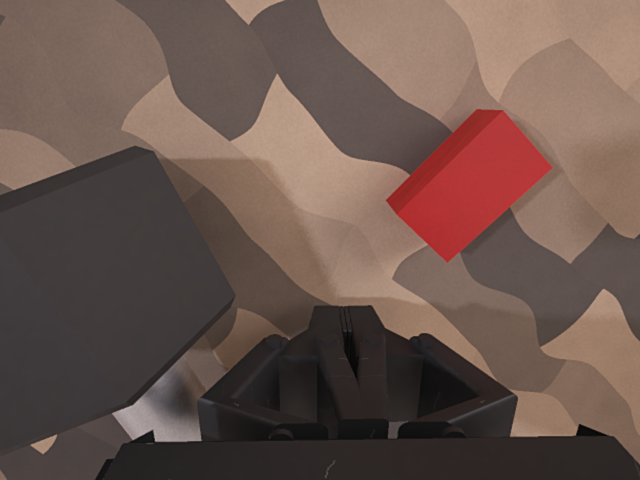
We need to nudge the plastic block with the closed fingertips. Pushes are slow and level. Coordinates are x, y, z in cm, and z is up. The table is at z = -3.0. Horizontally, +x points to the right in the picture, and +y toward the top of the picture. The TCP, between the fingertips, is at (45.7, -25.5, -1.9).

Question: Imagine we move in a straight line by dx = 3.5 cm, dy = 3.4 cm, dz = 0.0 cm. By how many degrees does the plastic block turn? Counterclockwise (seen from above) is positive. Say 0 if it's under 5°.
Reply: 29

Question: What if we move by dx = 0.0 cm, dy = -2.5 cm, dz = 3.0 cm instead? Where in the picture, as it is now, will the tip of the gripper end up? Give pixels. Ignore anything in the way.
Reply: (348, 461)

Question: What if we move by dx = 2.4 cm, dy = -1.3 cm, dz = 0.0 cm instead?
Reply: (408, 364)
